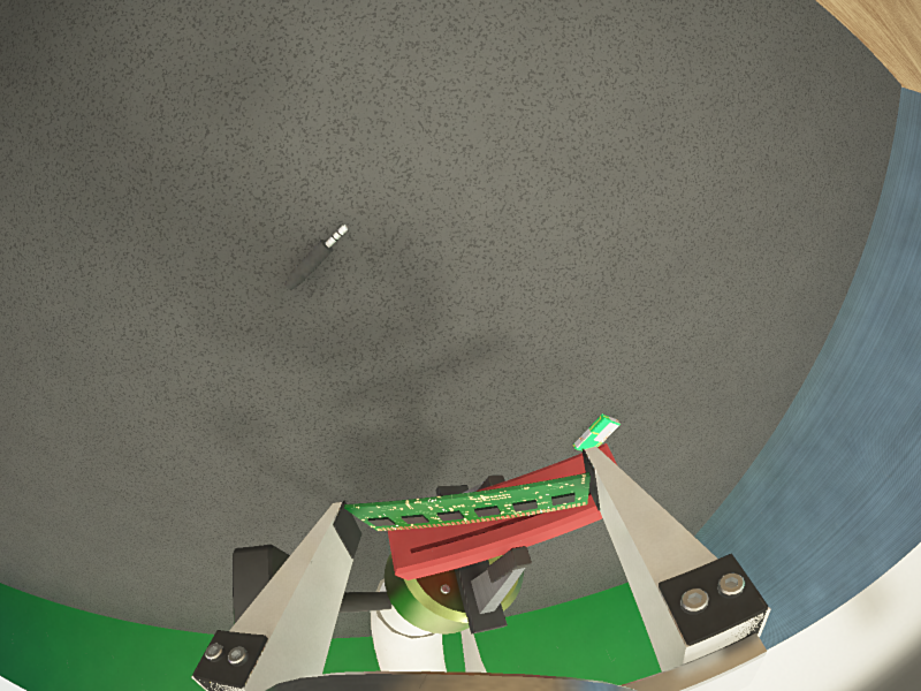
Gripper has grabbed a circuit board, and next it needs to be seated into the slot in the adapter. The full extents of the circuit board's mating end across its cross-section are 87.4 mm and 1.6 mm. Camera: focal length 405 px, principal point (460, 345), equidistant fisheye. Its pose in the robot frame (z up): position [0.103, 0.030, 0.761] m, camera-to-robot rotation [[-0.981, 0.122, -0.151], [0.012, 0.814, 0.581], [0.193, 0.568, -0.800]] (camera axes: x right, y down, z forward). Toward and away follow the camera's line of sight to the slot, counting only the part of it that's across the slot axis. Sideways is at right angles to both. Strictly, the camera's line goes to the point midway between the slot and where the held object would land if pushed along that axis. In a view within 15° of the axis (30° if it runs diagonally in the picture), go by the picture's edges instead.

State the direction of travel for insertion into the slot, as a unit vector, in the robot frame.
[-0.27, 0.95, -0.17]

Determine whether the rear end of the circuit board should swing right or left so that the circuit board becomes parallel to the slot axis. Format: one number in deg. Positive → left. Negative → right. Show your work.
Leading end at (478, 520)
30 mm back along its center line: (460, 496)
If it were straight, that would be at (460, 496)
The difference has a component of 0.0 px right
At about 2.95 px/mm, that's 0.0 / 2.95 = 0.0 mm
Its rear end leans asin(0.0 / 30) = 0° that way
So: 0

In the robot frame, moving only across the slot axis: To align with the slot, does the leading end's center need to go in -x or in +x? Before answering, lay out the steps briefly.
Move right ≈ 9.6 mm, along [-0.92, -0.30, -0.24]
Move away from the camera ≈ -3.8 mm, along [0.28, -0.09, -0.96]
x: 9.6 × -0.92 + -3.8 × 0.28 = -9.9 mm
So: -x

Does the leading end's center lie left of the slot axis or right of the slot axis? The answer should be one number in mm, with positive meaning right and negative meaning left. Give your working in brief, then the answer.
Leading end at (478, 520), slot at (507, 522)
Gap along the axis ≈ 11.4 mm
Pushed straight in, it lands at (483, 527)
Its miss has a component of 22.6 px left
Scale that way ≈ 2.35 px/mm
Offset = 22.6 / 2.35 = 9.6 mm
So: -9.6

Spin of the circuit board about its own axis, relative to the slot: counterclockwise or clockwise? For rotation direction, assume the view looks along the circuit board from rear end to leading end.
Clockwise

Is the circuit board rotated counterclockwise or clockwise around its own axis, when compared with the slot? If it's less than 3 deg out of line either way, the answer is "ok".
Clockwise

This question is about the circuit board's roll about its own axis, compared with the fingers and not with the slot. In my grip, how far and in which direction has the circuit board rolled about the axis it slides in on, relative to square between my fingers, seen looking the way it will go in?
5° clockwise

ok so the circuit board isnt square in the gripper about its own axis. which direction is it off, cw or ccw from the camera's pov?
cw
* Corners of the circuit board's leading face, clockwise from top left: (382, 527), (581, 502), (582, 505), (382, 530)
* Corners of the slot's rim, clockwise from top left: (413, 548), (600, 485), (602, 490), (414, 552)
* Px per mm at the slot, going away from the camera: 2.2
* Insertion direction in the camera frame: [0.24, 0.64, 0.73]
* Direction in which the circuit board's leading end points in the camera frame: [0.24, 0.64, 0.73]
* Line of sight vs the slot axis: 18 deg
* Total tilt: 0 deg
